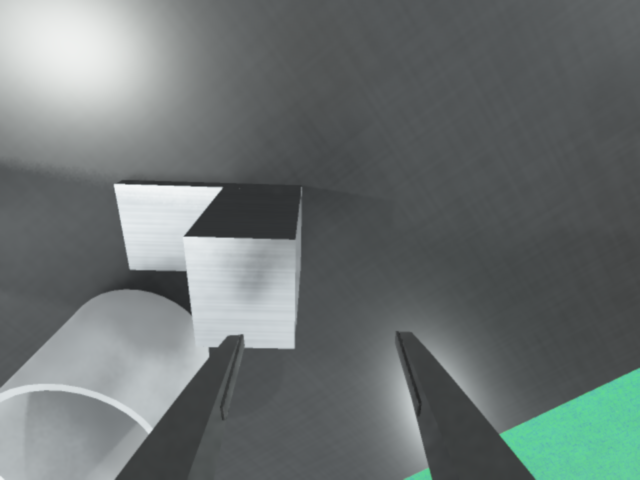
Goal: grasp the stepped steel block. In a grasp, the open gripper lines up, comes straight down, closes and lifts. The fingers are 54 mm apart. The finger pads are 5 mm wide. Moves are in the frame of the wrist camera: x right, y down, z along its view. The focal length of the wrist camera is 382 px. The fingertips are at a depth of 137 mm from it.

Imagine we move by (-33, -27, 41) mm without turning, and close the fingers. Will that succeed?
Yes.

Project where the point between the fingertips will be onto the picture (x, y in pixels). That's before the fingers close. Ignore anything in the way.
(249, 258)

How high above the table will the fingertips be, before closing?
40 mm
